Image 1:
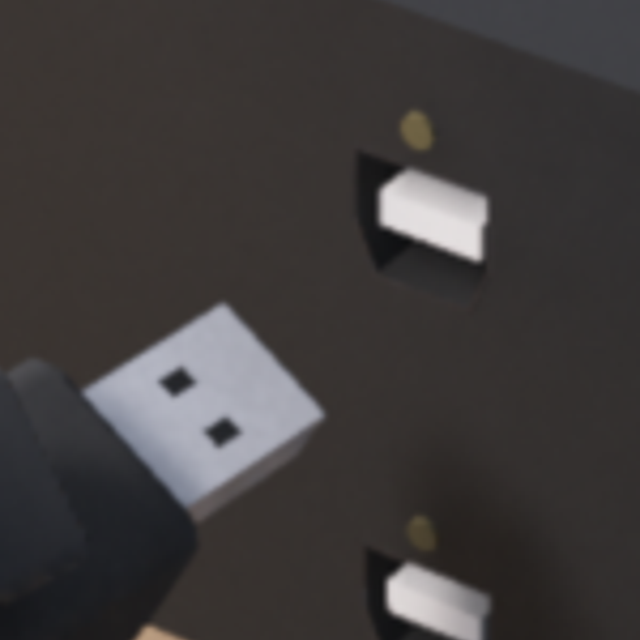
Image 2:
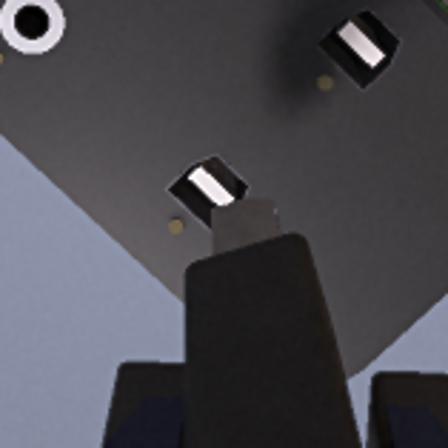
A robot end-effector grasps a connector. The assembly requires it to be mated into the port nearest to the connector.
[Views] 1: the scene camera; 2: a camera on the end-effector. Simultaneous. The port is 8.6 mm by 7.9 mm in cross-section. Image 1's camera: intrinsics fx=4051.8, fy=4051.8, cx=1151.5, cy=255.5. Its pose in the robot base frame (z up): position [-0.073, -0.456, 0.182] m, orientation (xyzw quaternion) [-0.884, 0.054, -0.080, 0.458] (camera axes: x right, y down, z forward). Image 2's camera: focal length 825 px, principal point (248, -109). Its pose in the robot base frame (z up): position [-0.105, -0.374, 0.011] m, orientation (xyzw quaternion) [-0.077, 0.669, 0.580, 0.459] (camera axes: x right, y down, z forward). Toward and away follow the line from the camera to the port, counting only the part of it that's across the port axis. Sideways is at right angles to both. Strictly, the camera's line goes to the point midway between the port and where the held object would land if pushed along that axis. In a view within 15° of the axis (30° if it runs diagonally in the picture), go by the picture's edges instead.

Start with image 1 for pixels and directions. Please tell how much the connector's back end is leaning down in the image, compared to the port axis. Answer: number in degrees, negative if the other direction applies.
-5
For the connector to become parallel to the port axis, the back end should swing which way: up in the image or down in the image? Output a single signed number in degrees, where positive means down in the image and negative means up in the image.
5
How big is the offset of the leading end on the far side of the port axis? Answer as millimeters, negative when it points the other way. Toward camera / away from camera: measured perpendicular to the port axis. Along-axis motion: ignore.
5.3
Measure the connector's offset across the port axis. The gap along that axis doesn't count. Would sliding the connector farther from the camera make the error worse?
Yes
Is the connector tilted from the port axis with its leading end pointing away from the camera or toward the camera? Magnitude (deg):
Toward, 5°
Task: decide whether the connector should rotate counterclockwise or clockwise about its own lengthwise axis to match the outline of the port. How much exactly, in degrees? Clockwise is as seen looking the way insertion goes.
Counterclockwise, 29°
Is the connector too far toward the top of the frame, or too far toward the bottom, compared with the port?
Too far toward the bottom
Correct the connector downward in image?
No
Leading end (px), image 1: (254, 391)
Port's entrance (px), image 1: (422, 232)
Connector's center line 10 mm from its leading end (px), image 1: (117, 481)
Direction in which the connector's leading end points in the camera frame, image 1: [0.55, -0.44, 0.71]
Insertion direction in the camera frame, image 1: [0.44, -0.48, 0.76]
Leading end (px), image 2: (249, 227)
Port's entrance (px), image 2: (211, 191)
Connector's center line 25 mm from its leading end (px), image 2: (271, 396)
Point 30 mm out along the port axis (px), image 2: (192, 340)
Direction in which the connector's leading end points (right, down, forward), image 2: [-0.08, -0.20, 0.98]
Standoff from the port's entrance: 11.7 mm
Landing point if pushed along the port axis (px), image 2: (250, 181)
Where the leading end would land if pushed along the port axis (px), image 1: (381, 285)
